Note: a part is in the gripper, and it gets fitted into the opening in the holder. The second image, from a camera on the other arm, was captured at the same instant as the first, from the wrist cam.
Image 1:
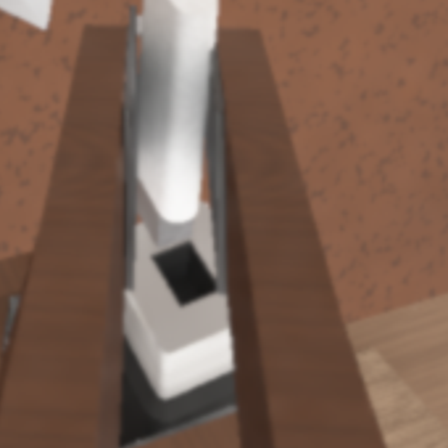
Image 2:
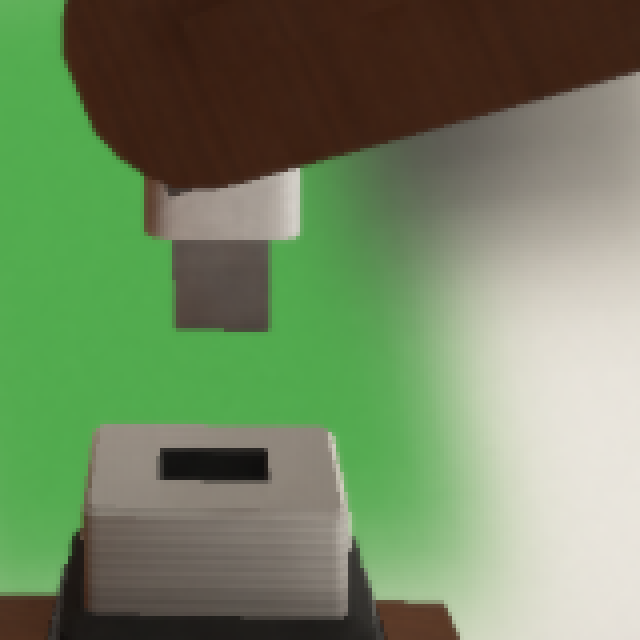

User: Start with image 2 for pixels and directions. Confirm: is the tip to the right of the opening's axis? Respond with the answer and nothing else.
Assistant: Yes
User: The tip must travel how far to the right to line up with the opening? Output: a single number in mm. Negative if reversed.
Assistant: -0.6
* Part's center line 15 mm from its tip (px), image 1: (170, 109)
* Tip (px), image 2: (222, 320)
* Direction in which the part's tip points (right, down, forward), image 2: [0.03, 0.99, 0.15]
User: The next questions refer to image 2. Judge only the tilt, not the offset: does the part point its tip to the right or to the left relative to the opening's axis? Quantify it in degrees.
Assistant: 0 degrees
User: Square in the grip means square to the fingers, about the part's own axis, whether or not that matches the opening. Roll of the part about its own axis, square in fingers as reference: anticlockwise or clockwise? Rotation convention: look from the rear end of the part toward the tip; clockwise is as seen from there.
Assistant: Anticlockwise
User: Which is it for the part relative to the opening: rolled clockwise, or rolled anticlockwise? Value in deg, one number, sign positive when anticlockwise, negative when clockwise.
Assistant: -3
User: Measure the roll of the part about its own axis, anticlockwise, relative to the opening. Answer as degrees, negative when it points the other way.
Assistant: -3
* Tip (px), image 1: (162, 221)
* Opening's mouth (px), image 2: (213, 464)
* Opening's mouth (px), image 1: (185, 272)
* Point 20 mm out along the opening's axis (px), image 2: (209, 133)
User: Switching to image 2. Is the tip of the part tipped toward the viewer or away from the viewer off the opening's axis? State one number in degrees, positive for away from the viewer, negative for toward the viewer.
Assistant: 0
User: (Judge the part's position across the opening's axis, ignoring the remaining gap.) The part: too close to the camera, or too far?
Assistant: Too close
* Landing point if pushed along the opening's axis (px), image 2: (224, 490)
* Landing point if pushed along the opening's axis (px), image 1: (156, 290)
